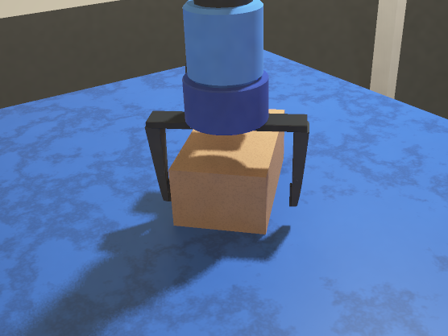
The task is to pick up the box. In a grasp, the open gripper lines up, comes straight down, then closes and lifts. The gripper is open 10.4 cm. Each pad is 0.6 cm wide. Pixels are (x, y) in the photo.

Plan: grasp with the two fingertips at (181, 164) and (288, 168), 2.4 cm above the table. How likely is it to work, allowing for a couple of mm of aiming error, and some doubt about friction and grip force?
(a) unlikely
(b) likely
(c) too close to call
b
